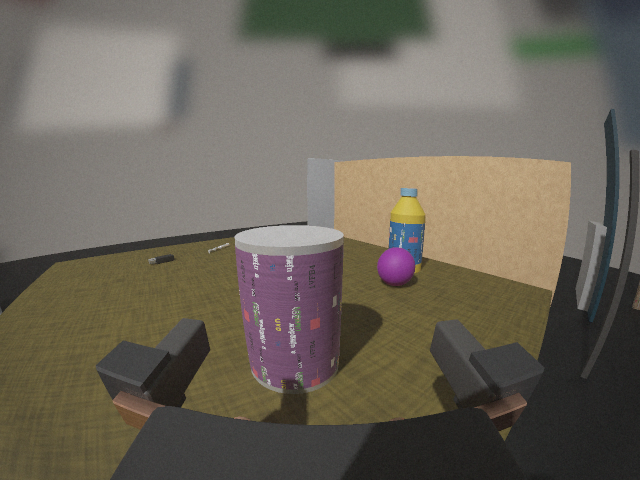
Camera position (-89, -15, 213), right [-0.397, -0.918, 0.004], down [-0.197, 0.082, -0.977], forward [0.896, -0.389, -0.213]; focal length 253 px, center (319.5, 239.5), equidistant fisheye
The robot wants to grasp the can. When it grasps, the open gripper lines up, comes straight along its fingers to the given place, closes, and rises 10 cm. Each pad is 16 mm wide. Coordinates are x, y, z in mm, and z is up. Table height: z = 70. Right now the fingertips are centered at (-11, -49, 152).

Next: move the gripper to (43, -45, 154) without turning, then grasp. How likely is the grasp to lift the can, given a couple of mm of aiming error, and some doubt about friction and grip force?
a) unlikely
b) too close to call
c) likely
a

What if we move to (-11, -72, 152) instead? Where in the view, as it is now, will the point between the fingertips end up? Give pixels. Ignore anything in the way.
(368, 329)

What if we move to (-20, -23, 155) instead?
(260, 363)

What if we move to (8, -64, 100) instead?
(330, 389)

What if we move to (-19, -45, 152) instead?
(318, 357)

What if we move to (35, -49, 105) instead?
(290, 362)

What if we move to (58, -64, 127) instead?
(300, 314)

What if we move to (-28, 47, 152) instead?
(74, 397)

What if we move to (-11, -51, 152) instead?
(324, 342)
